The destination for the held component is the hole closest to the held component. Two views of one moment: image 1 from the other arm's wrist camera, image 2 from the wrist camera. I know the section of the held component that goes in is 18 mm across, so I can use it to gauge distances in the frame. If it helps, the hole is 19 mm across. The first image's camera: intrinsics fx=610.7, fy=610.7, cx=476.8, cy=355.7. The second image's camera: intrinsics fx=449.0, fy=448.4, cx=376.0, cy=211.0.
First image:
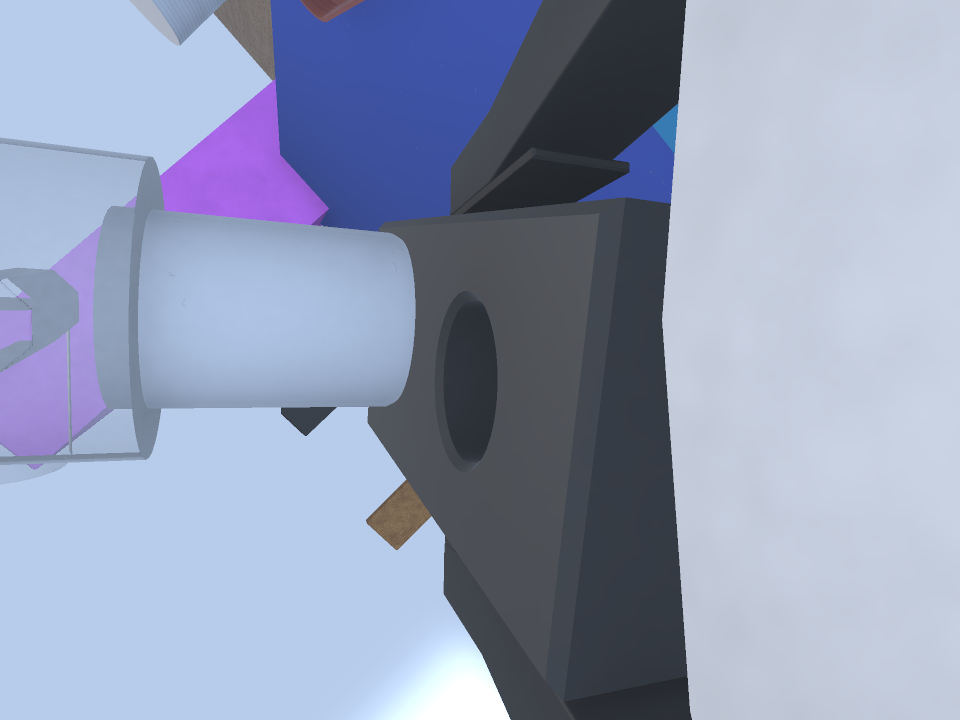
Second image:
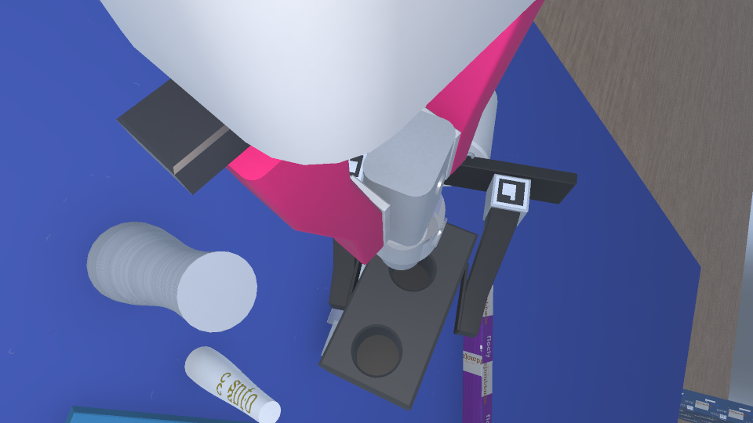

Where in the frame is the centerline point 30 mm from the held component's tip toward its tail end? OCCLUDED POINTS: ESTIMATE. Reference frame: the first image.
(53, 305)
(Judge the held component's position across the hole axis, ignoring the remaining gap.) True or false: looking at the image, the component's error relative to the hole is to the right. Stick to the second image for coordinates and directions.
False
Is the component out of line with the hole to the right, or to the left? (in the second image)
left
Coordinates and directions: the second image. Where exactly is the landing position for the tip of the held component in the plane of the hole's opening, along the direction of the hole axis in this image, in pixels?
(400, 257)
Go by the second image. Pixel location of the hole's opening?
(412, 268)
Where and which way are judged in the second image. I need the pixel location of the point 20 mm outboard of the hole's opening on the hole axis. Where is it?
(415, 253)
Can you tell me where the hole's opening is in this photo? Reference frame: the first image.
(461, 380)
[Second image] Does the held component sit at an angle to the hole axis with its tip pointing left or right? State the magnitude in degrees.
0°
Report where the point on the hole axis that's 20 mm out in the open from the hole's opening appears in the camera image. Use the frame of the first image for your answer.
(280, 379)
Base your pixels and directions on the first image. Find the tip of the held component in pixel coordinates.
(392, 320)
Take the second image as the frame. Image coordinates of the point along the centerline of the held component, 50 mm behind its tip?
(405, 197)
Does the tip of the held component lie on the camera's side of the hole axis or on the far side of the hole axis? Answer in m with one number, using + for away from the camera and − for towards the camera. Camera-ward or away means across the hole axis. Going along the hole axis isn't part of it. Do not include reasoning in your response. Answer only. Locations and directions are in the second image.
0.0042
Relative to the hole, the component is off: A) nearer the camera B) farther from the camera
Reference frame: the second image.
B
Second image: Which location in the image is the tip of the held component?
(400, 250)
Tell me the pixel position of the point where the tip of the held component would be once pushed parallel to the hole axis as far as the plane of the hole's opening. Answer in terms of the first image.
(474, 324)
